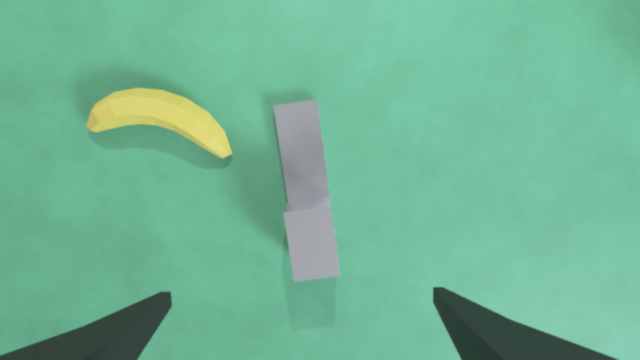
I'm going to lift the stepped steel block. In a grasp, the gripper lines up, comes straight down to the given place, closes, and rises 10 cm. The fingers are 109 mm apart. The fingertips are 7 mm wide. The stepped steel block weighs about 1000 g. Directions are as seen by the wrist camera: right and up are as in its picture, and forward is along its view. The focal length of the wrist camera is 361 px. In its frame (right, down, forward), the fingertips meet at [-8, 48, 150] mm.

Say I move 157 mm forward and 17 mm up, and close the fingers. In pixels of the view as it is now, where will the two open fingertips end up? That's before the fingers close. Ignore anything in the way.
[246, 218] and [374, 215]

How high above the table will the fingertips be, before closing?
24 mm

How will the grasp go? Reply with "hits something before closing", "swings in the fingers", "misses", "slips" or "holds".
holds
